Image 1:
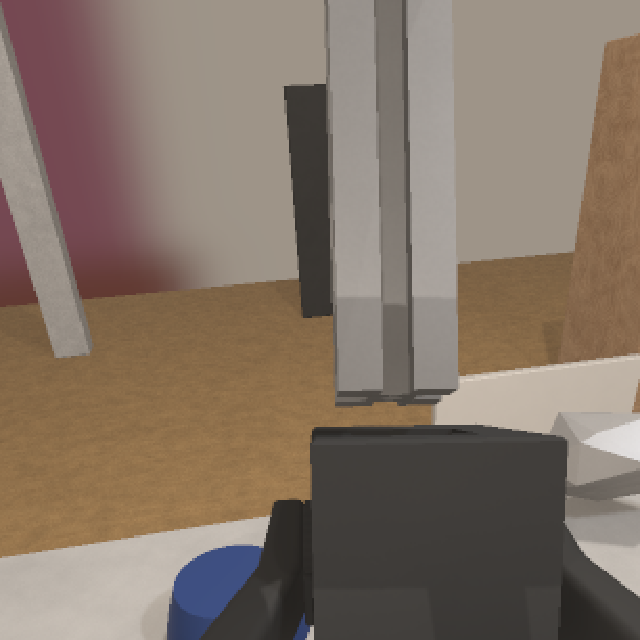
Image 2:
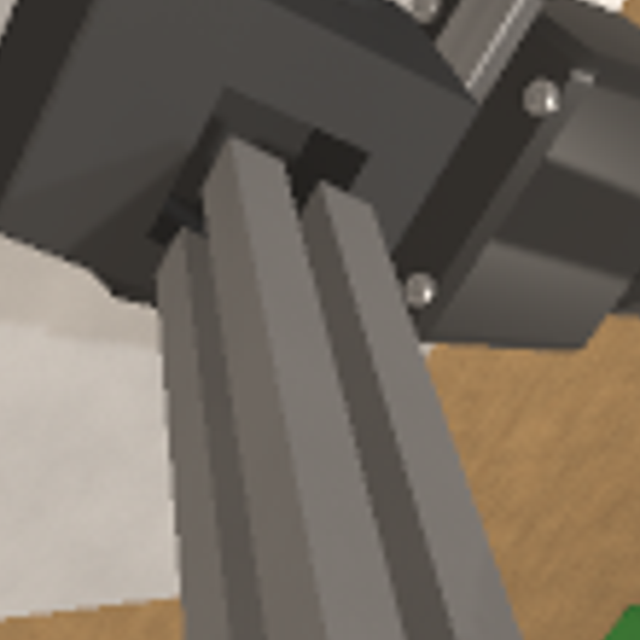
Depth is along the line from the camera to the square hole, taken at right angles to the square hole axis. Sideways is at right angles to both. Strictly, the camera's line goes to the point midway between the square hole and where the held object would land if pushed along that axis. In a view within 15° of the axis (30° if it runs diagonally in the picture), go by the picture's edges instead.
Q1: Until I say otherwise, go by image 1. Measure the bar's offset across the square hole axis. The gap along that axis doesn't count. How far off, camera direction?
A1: 1.4 mm too close to the camera.
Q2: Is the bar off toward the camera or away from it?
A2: toward
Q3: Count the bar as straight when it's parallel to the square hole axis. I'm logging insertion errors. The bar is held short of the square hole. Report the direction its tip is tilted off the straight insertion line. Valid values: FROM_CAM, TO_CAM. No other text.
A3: TO_CAM
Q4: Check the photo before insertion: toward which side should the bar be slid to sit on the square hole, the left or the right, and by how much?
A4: The right, 3.0 mm
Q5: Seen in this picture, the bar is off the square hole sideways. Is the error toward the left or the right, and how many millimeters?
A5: Toward the left, 3.0 mm
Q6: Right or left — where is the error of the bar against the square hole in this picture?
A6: Left
